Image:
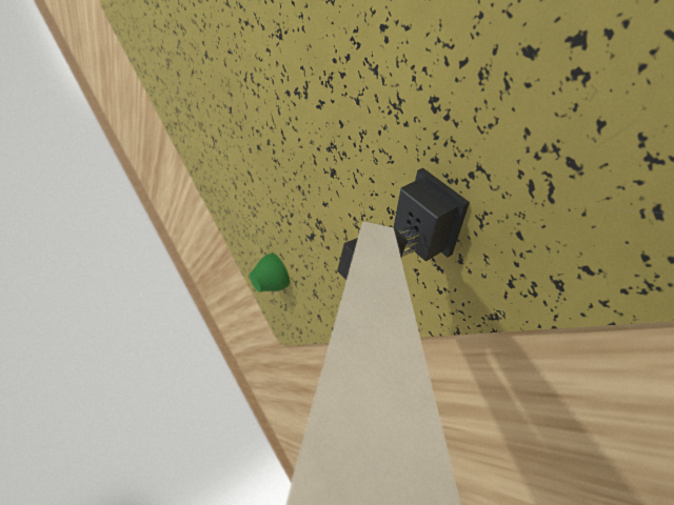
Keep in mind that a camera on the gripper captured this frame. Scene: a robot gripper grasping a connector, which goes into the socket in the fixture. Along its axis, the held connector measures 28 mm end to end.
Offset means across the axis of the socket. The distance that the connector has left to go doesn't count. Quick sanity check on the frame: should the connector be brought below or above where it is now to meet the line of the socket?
Above
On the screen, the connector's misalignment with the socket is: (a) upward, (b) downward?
(b) downward
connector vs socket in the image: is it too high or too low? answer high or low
low
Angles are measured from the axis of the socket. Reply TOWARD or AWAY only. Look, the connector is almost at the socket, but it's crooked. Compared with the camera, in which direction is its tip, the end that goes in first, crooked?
AWAY
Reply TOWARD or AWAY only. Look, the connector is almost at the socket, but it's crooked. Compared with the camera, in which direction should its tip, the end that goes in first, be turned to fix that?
TOWARD
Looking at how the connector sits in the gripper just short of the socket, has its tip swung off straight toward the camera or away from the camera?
Its tip has swung 7.8° away from the camera.
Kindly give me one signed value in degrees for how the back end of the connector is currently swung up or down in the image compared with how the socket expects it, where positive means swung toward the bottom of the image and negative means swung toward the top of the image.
-5.5°
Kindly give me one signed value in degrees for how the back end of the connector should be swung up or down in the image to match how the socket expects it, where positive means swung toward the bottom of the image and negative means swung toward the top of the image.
+5.5°
